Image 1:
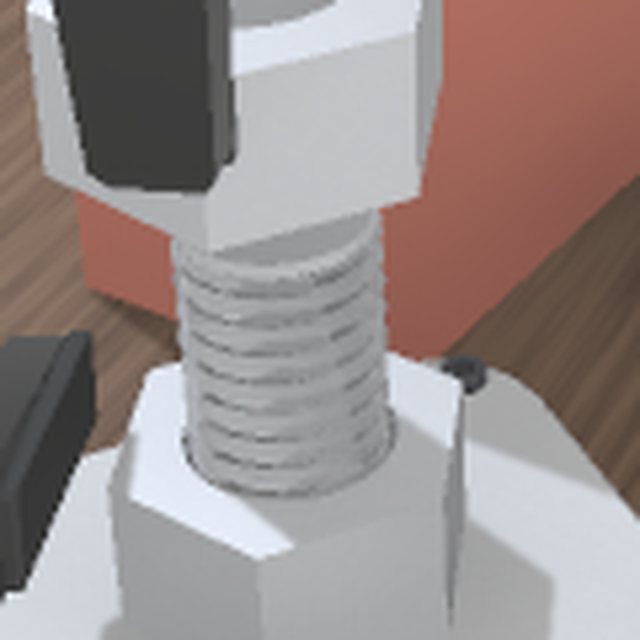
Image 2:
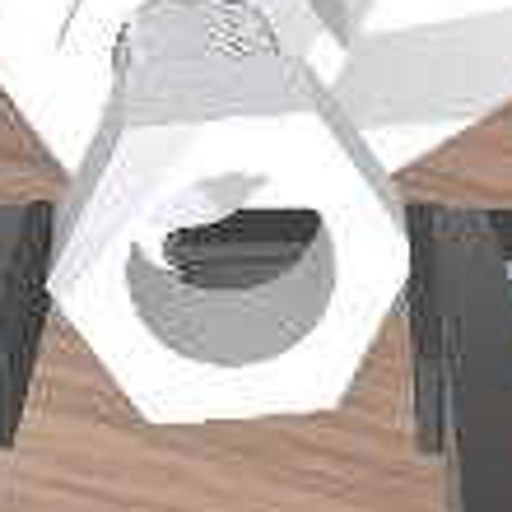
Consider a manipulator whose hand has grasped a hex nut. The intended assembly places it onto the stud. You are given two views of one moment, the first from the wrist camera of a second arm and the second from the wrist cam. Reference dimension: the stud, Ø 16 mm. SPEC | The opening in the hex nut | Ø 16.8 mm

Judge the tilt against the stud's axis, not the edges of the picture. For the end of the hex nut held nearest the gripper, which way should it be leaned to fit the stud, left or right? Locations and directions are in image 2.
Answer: left
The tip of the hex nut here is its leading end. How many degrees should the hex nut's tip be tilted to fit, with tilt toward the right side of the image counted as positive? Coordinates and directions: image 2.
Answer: 4°
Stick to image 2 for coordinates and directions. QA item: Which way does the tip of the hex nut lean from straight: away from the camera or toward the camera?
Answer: The tip leans 3° away from the camera.
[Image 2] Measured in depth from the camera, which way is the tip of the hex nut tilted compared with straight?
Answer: Away from the camera
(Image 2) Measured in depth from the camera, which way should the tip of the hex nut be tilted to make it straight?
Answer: Toward the camera
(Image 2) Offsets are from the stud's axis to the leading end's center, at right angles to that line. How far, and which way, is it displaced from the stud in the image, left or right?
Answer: 4.4 mm right
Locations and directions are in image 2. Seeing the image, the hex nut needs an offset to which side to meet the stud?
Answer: The left
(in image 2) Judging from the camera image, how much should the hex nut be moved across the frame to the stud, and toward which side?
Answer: 4.4 mm toward the left
